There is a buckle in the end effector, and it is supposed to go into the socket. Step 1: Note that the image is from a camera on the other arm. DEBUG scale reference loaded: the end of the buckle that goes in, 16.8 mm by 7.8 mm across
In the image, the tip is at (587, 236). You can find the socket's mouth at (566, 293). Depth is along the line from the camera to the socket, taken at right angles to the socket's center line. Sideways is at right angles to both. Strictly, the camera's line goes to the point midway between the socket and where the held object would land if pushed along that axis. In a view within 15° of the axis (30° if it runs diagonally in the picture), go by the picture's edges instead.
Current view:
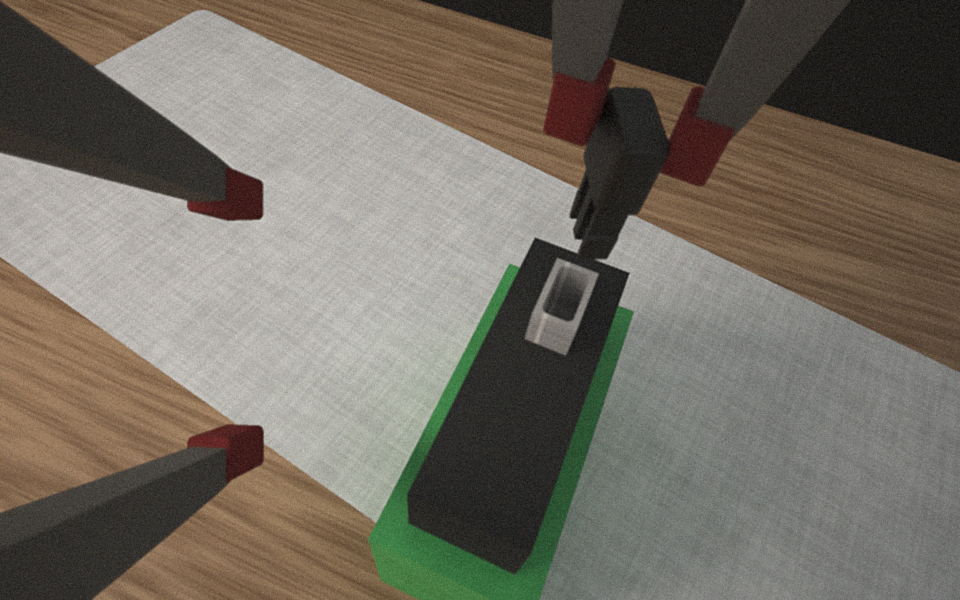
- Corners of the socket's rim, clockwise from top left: (561, 264), (591, 275), (572, 323), (540, 311)
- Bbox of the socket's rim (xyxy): [540, 264, 591, 323]
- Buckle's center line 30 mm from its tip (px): (625, 147)
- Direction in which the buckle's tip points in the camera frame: [-0.11, 0.55, 0.83]
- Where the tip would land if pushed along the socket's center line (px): (571, 280)
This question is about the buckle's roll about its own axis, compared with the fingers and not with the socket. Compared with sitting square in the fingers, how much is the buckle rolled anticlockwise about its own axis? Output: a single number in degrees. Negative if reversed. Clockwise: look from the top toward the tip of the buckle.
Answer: 26.6
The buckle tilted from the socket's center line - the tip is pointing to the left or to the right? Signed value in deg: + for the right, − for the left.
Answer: -1.9
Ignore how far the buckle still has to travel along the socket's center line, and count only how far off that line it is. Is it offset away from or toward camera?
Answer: Away
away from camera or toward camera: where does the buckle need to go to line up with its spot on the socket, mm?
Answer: toward camera, 5.0 mm
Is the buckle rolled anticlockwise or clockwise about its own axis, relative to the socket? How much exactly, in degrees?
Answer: Anticlockwise, 26.6 degrees
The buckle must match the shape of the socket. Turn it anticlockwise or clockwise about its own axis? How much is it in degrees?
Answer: Clockwise, 26.6 degrees
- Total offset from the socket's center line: 5.0 mm
